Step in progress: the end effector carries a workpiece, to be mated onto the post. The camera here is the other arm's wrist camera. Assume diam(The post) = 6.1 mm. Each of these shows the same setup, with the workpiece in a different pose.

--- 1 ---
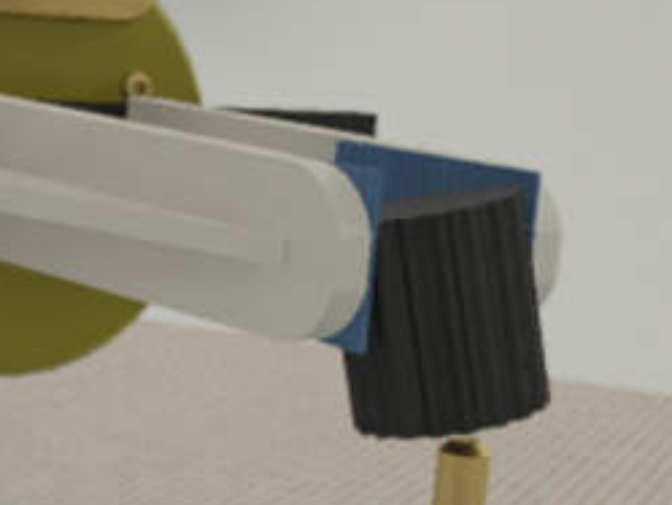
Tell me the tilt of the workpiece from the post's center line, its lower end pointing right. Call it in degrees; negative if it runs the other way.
13
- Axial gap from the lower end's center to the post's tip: 3 mm

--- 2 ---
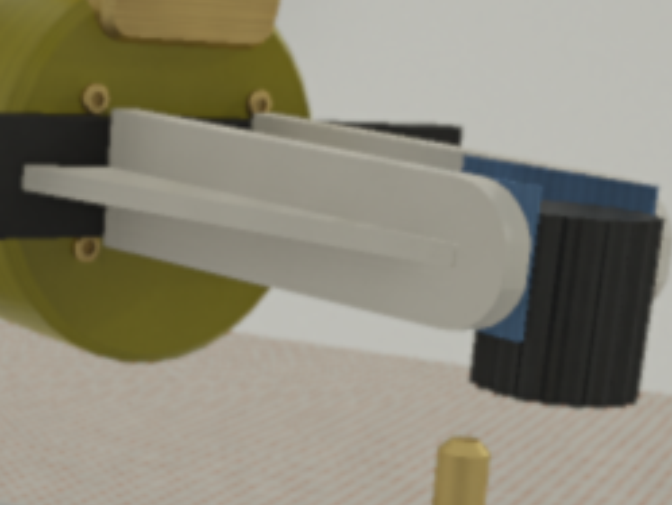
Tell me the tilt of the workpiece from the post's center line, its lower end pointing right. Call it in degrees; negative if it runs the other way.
-1
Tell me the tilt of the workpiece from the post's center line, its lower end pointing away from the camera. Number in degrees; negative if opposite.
0
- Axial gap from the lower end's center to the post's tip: 0 mm

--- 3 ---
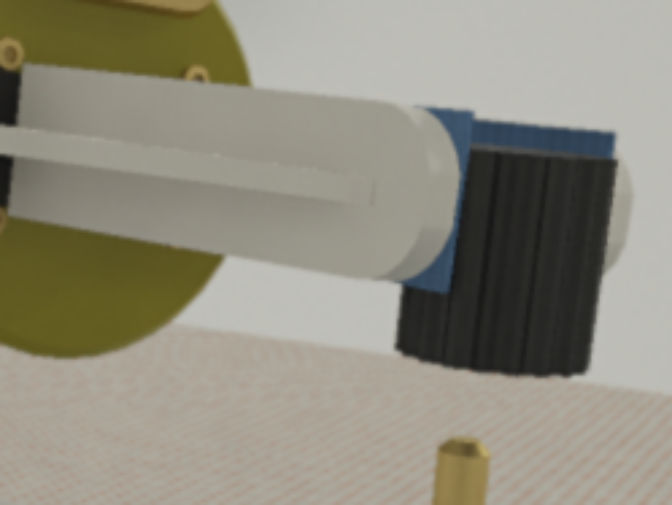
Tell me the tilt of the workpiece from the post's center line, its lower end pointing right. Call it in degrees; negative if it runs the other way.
-1
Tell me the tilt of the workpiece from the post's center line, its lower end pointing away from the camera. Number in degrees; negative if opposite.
-1
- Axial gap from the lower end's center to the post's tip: 9 mm

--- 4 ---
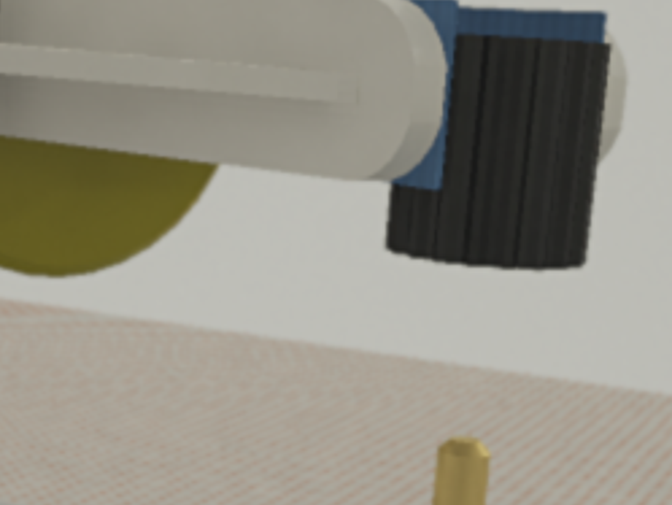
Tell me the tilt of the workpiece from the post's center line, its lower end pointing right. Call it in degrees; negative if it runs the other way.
0
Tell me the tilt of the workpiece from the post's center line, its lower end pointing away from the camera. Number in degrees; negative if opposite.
0
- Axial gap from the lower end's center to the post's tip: 21 mm

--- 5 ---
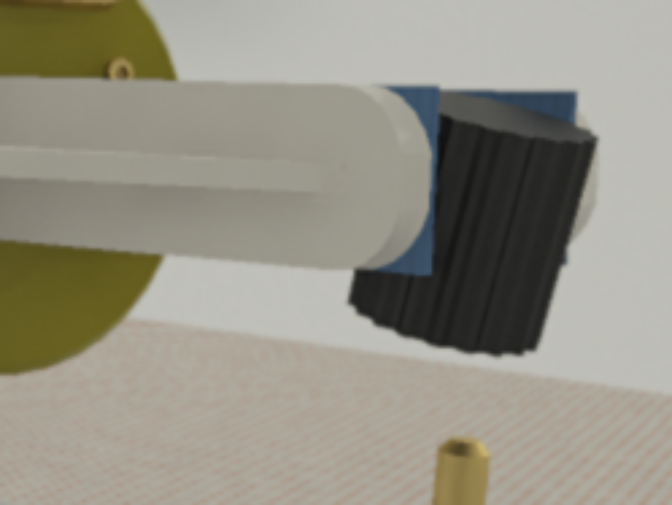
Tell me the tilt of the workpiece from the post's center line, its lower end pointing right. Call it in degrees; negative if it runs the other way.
-9
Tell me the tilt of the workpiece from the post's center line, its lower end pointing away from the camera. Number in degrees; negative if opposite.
6
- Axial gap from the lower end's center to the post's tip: 13 mm

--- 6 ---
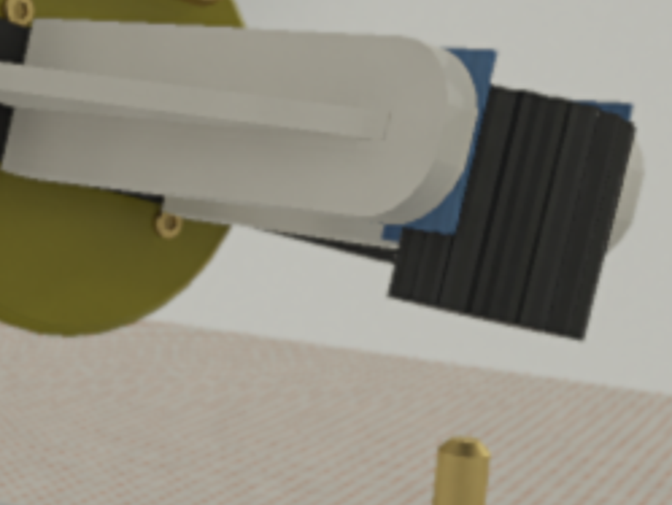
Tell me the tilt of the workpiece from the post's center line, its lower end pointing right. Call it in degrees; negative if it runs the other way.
-8
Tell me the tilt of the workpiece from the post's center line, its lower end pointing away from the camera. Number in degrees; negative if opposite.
-10
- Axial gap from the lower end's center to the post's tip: 14 mm

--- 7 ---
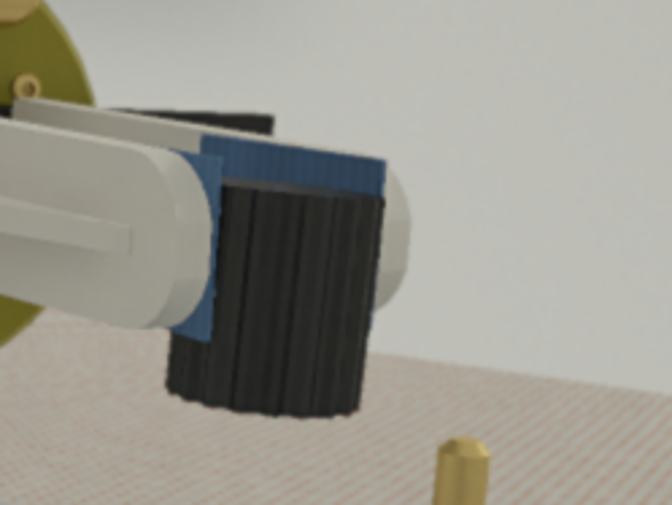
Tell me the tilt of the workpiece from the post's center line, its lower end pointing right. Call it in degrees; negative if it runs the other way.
-2
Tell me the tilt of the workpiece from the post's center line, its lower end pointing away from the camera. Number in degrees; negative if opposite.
-2
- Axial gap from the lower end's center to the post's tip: 3 mm

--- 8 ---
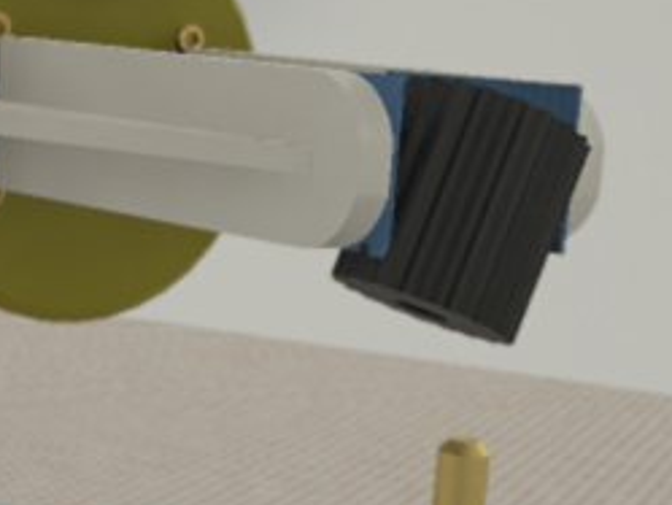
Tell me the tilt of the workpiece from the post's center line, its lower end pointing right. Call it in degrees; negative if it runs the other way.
-16
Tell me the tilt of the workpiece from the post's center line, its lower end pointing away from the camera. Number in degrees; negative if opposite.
-15
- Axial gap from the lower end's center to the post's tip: 14 mm
